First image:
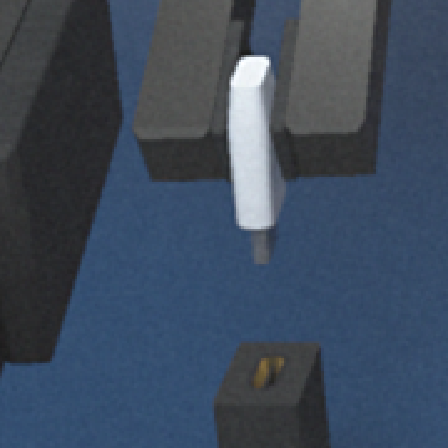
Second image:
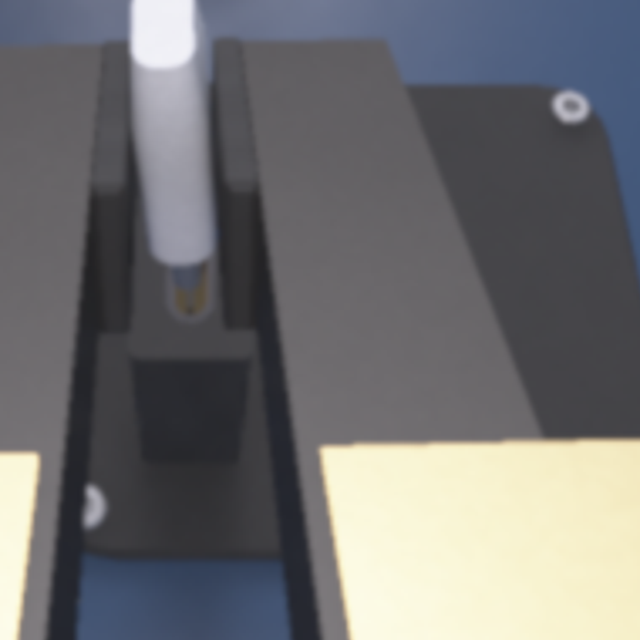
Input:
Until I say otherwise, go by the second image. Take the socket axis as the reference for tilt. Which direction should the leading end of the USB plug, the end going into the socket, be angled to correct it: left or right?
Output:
left
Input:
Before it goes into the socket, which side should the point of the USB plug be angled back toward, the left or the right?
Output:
It should be angled back toward the left.
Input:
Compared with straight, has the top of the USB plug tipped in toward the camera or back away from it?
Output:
It has tipped 7 degrees back away from the camera.
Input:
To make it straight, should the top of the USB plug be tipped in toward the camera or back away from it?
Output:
It should be tipped 7 degrees in toward the camera.
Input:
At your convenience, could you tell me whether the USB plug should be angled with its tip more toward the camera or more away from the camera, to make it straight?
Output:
Away
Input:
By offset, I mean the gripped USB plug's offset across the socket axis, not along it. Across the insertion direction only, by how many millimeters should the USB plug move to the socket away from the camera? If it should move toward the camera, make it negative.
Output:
+5.8 mm
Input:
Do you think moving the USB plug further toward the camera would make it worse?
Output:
Yes
